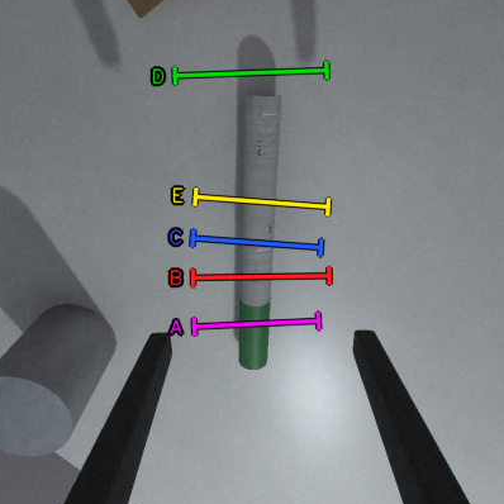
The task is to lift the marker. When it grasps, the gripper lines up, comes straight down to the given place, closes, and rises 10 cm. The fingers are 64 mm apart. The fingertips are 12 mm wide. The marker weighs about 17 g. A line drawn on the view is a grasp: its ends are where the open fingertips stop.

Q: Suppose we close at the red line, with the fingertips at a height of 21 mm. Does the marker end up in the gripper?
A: No
